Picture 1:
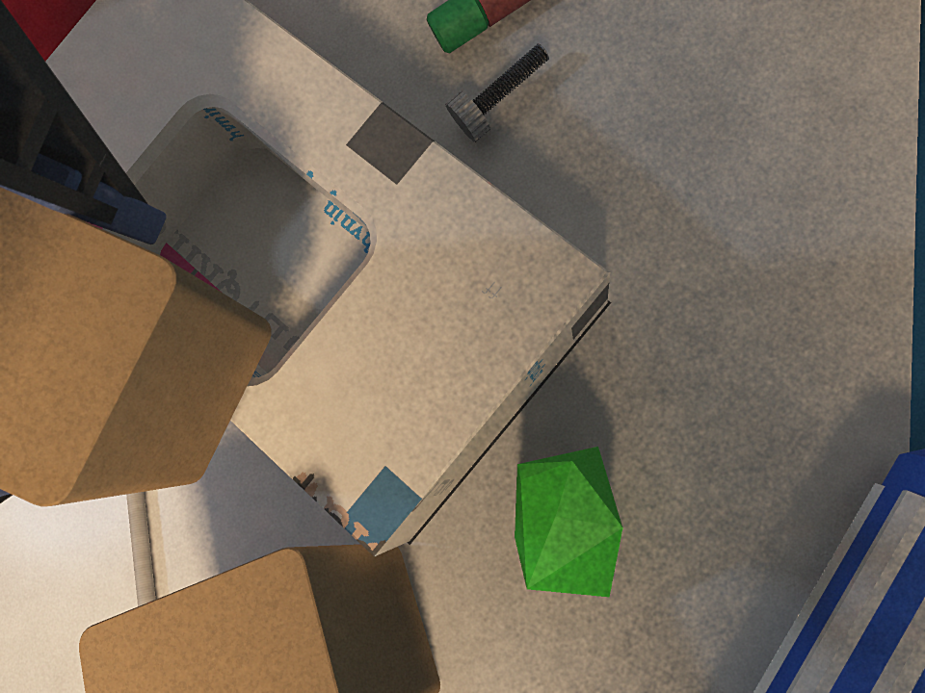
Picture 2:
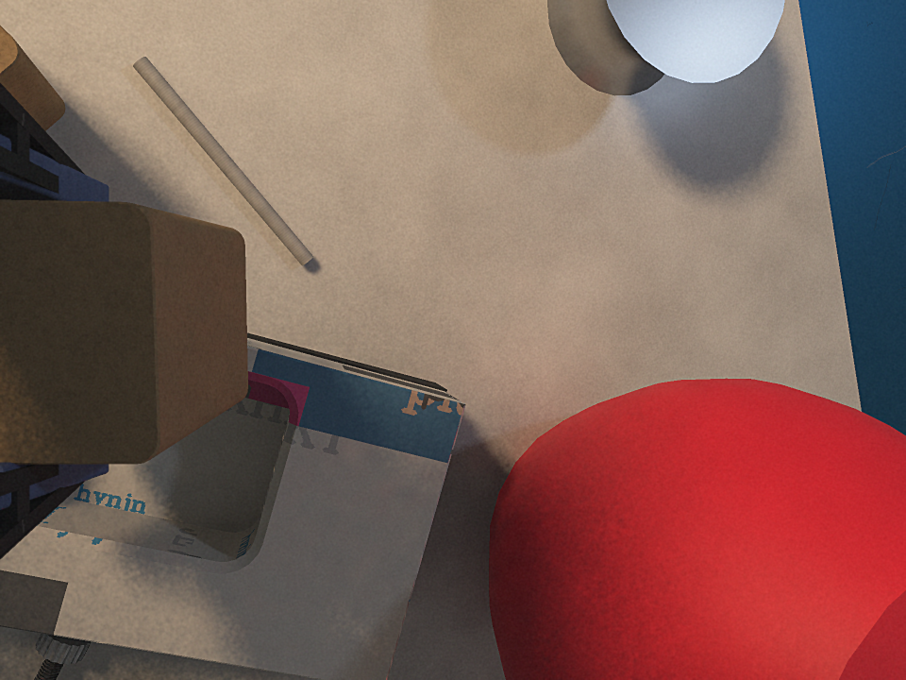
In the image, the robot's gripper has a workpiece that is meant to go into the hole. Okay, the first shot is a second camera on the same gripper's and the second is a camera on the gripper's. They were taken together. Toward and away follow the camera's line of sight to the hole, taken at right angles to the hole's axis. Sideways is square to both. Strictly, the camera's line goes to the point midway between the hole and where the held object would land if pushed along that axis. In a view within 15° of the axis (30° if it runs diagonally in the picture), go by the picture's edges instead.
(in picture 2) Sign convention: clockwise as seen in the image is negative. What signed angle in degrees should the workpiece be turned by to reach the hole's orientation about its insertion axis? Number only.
-16.0

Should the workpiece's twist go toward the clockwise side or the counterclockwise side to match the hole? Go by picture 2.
clockwise

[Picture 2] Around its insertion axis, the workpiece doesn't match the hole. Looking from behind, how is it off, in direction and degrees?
Counter-clockwise by 16.0°

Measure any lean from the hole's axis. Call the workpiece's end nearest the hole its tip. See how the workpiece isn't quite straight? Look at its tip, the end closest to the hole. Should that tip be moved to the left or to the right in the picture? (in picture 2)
Left

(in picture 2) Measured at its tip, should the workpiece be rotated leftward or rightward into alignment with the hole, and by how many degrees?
Leftward, 9.8°

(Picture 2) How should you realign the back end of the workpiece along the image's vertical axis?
Tilt it up

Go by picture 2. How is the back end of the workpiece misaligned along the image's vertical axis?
Tilted down

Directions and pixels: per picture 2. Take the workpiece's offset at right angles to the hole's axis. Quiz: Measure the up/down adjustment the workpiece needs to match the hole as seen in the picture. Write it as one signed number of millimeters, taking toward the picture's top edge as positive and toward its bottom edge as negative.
-30.4 mm

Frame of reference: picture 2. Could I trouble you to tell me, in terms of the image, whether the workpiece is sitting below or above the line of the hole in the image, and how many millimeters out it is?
Above, 30.4 mm

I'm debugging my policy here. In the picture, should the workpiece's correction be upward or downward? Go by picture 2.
Downward
